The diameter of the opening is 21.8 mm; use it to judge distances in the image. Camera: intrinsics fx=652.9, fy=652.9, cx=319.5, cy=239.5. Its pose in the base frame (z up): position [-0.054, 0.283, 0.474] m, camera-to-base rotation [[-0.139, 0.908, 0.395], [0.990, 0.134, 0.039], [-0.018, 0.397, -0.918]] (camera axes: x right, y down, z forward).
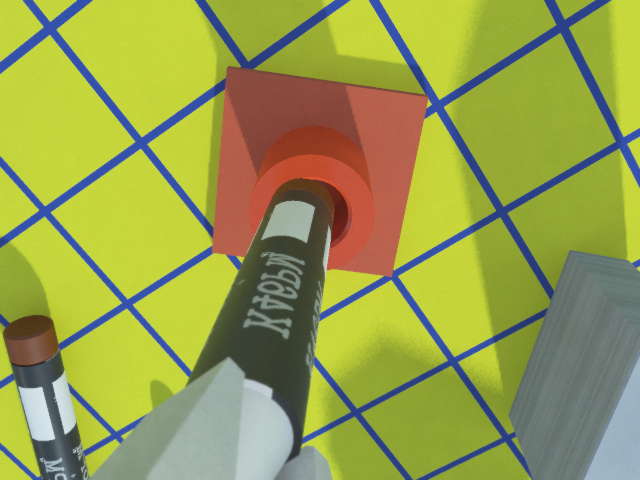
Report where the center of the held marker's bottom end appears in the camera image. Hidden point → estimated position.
[302, 208]
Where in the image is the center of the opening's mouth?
[311, 215]
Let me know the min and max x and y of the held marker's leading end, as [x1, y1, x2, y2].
[274, 180, 330, 234]
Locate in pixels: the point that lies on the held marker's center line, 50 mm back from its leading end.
[281, 281]
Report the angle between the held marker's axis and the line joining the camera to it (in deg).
18 deg
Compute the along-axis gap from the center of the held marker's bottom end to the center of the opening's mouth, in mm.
9 mm
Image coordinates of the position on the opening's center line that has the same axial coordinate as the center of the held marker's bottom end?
[310, 227]
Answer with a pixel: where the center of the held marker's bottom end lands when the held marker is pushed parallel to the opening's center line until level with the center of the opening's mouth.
[303, 197]
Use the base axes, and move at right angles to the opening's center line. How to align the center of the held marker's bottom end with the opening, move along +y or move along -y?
+y
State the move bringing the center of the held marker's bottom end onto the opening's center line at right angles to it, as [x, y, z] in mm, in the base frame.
[5.5, 3.0, 0.0]
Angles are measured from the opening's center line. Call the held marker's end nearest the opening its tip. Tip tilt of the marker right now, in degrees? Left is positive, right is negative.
-3°
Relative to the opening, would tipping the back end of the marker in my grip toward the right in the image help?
Yes
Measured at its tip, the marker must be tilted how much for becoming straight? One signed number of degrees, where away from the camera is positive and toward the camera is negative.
-3°
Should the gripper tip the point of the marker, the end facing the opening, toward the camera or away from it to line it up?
Toward the camera
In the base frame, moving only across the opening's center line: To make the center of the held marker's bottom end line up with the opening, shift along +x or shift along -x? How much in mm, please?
+x, 5 mm
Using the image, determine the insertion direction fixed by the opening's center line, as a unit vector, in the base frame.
[0.00, 0.00, -1.00]
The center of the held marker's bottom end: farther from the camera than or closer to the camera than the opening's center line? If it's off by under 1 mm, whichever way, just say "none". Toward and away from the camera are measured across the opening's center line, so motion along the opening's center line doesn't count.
Closer
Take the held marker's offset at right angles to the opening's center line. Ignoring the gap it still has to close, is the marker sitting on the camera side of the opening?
Yes
